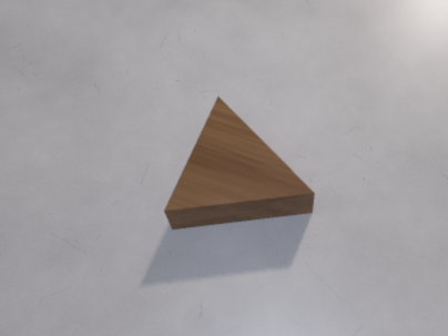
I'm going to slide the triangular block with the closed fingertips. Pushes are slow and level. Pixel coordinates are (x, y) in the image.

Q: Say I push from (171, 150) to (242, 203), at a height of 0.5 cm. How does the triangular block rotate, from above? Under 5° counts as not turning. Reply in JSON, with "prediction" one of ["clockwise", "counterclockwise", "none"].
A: {"prediction": "counterclockwise"}
